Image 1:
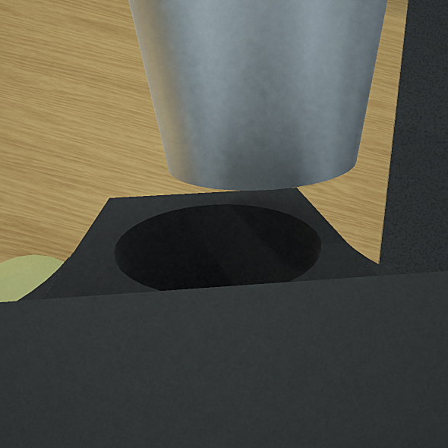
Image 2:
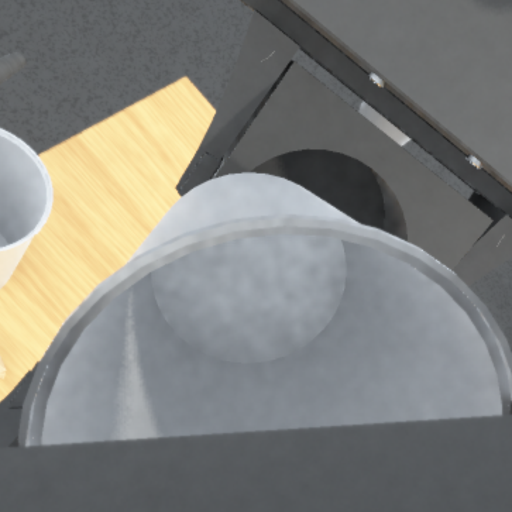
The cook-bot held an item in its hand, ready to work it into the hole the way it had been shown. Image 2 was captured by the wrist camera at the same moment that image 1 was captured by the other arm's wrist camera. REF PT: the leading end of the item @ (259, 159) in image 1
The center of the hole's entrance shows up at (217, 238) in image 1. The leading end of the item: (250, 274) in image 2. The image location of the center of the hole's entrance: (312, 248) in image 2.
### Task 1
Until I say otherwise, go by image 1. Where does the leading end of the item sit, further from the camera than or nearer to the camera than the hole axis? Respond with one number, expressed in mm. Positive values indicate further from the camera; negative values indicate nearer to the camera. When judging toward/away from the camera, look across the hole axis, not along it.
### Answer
13
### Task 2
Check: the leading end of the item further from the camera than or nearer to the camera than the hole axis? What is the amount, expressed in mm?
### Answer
13 mm further
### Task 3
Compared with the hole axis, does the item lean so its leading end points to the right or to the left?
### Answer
Right
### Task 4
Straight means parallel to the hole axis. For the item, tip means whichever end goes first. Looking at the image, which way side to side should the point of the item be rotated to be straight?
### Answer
Left
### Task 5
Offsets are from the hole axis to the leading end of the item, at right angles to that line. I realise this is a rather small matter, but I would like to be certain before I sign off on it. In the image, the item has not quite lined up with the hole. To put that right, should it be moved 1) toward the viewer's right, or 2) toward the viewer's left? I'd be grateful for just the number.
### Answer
2
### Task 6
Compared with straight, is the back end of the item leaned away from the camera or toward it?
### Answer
Toward the camera
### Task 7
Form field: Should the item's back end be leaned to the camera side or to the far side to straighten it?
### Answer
The back end should be leaned 2° to the far side.
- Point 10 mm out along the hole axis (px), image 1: (216, 204)
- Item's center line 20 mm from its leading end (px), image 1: (257, 83)
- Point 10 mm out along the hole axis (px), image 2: (316, 258)
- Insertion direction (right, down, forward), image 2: [-0.11, -0.38, 0.92]
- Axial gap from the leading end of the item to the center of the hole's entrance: 19 mm
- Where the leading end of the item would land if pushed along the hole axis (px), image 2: (250, 253)
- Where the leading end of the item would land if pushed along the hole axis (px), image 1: (258, 219)
